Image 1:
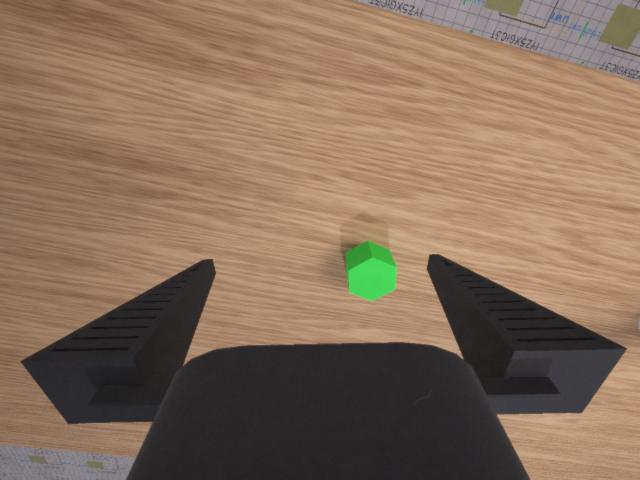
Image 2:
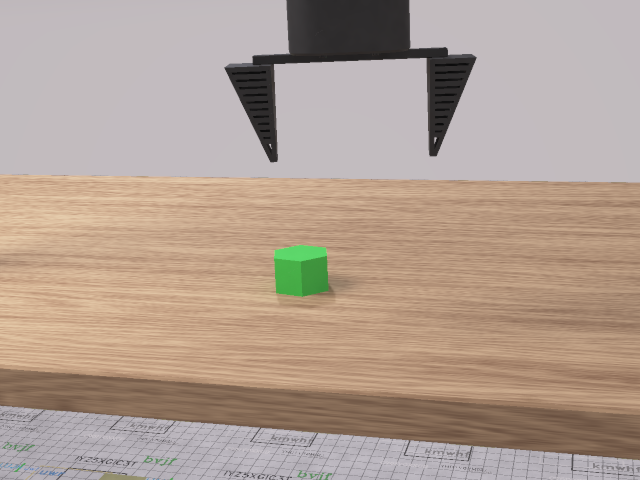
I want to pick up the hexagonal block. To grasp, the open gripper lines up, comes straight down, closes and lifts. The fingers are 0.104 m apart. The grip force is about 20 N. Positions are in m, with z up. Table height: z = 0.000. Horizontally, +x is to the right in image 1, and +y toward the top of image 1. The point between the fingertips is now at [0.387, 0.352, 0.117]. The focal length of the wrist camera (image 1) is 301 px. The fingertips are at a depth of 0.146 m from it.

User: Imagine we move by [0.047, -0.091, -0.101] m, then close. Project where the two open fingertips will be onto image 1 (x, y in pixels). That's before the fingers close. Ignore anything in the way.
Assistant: [313, 284] and [425, 282]

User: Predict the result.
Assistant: It's held firmly, and lifts cleanly.
